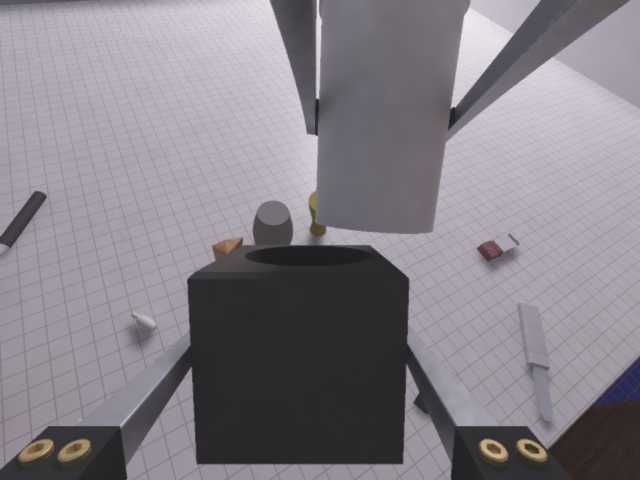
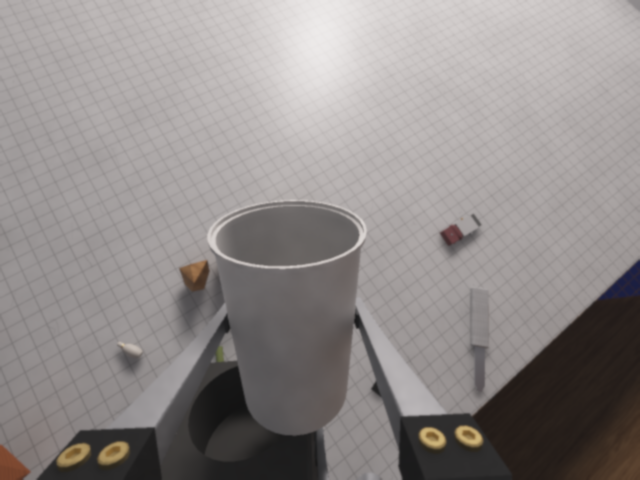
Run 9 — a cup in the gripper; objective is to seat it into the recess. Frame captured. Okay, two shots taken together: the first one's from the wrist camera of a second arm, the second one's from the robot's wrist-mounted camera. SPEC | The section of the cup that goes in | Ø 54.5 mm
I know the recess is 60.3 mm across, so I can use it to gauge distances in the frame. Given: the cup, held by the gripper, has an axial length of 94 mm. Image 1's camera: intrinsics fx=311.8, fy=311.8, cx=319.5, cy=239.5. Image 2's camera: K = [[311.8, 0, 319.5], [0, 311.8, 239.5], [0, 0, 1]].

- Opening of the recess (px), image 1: x=308, y=253
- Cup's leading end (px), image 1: x=372, y=225
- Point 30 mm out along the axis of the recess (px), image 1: x=308, y=191
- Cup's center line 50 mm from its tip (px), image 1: x=381, y=115
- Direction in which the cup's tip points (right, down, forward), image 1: [-0.06, 0.99, 0.16]
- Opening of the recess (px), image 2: x=244, y=404
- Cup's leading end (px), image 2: x=296, y=384
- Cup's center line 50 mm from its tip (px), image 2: x=292, y=311
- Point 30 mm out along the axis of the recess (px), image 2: x=235, y=365
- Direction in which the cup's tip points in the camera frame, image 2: [0.00, 0.89, 0.46]
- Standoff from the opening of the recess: 13.9 mm
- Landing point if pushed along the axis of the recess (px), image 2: x=299, y=401
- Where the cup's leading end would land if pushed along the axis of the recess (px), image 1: x=371, y=254
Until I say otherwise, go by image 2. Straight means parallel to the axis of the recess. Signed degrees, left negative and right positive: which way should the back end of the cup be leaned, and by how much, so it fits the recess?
-3°
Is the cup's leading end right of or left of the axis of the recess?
Right
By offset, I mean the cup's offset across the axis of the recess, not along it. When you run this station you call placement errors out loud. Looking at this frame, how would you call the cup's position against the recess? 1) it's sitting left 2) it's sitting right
2
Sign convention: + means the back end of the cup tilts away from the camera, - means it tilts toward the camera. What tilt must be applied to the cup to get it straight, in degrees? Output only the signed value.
+3
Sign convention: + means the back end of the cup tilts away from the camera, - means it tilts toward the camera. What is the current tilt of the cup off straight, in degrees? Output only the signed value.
-3
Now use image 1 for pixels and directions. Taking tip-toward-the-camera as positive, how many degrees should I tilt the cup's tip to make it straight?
2 degrees
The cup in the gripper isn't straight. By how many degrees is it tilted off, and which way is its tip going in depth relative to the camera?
2°, tip away from the camera
